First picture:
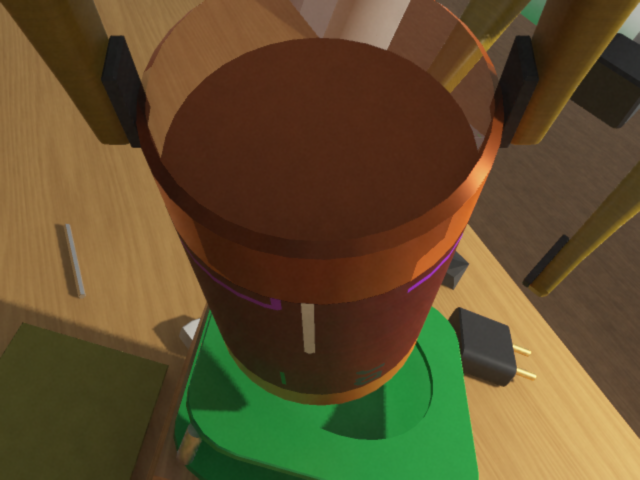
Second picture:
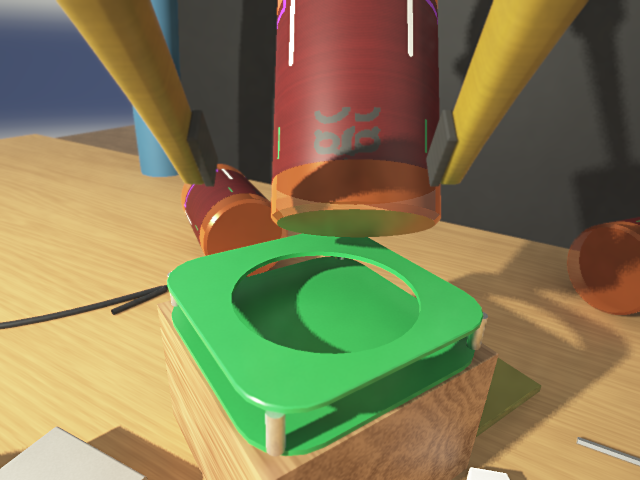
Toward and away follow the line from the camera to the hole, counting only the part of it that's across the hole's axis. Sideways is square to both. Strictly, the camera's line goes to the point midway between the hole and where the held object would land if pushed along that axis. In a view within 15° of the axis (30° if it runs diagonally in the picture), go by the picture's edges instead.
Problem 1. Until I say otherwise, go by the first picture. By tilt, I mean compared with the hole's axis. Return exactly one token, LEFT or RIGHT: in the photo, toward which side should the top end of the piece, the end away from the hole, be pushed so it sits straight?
RIGHT
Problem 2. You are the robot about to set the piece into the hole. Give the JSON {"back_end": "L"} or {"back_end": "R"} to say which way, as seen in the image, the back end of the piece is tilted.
{"back_end": "L"}
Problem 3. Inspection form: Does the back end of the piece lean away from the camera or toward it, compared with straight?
The back end leans 31.8° toward the camera.
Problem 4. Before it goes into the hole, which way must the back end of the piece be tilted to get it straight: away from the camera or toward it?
The back end must be tilted 31.8° away from the camera.
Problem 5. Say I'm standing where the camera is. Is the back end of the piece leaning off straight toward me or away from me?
Toward
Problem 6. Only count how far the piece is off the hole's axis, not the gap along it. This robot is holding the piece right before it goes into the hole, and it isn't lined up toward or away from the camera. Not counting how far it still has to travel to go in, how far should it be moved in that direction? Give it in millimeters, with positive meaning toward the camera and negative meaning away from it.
-10.1 mm
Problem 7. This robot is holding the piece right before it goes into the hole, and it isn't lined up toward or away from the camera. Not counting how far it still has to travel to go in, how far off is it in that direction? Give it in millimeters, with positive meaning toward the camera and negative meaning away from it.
+10.1 mm
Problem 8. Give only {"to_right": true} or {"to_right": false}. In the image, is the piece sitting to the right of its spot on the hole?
{"to_right": false}
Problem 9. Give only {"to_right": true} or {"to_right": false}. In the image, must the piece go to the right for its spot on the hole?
{"to_right": true}
